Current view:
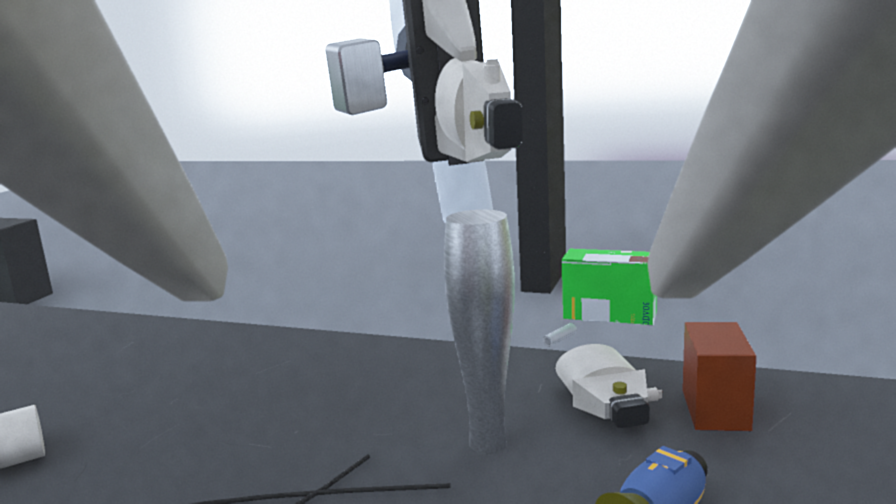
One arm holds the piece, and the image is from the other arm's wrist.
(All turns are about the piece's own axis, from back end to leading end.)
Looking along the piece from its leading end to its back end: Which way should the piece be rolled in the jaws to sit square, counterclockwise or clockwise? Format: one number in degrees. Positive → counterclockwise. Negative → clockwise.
3
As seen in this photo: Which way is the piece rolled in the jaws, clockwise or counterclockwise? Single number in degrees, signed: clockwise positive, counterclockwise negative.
3
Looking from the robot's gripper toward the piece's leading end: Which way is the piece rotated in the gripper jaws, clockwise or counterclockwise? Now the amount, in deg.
Counterclockwise, 3°
